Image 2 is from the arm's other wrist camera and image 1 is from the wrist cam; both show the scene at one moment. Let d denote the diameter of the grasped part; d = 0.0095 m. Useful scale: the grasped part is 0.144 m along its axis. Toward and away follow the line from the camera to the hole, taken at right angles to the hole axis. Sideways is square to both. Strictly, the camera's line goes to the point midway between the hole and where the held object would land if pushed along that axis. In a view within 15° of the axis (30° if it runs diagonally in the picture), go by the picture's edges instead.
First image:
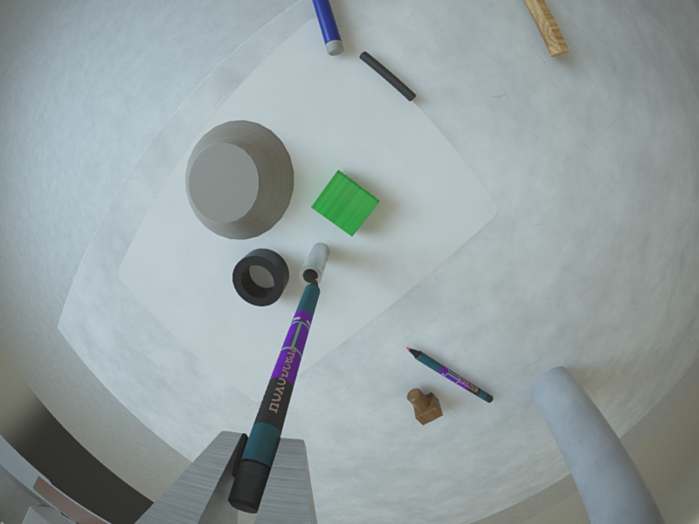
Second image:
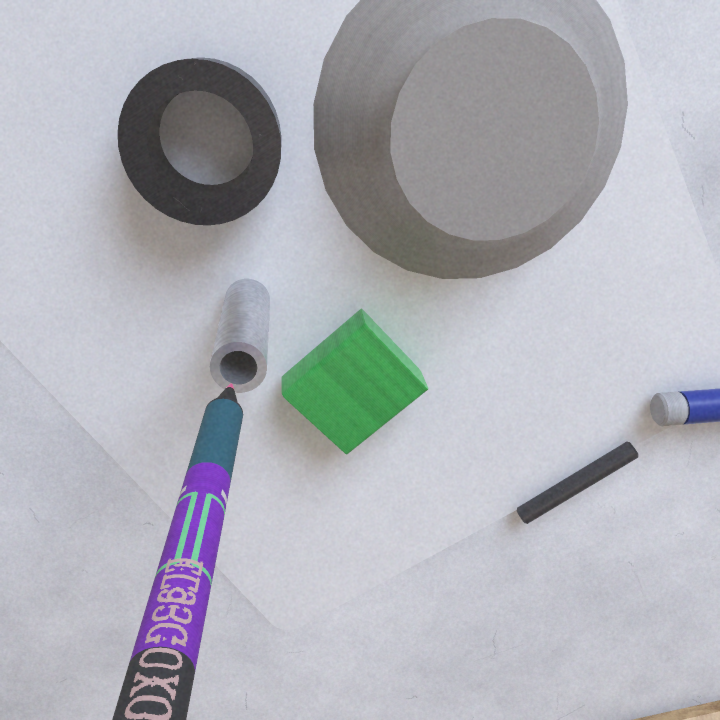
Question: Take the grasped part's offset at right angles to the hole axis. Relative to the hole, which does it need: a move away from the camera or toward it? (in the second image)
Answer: toward
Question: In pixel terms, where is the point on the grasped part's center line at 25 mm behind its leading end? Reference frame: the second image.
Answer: [219, 430]
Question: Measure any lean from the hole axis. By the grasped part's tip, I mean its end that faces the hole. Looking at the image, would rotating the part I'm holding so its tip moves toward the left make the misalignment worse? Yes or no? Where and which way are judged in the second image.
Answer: No
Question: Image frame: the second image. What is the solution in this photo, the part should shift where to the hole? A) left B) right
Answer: B
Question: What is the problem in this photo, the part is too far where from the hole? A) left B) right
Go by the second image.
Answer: A
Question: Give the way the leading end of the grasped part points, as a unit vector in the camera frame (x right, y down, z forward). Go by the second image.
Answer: [-0.07, -0.40, 0.91]
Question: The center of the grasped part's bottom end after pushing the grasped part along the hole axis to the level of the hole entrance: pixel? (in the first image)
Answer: [316, 277]
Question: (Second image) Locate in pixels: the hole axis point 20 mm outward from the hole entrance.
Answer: [233, 402]
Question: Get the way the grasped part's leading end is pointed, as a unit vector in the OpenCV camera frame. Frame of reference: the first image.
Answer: [0.04, -0.37, 0.93]
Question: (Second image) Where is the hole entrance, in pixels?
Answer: [238, 367]
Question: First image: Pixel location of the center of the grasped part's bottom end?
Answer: [316, 279]
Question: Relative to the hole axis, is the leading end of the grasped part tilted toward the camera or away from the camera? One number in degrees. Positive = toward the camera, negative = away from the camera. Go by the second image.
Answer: -1
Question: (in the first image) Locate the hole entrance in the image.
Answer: [310, 276]
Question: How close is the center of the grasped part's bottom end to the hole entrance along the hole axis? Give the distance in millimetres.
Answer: 2 mm
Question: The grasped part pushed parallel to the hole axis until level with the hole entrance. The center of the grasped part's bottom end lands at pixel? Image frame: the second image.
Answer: [231, 381]
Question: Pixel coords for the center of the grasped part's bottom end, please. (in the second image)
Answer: [231, 385]
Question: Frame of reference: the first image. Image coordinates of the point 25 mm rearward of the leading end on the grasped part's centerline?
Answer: [310, 297]
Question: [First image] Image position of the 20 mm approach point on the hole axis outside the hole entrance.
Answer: [305, 288]
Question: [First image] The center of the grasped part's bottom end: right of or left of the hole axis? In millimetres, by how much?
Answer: right, 4 mm
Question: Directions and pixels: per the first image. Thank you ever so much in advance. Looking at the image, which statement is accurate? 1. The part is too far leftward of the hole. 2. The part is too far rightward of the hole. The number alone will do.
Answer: 2
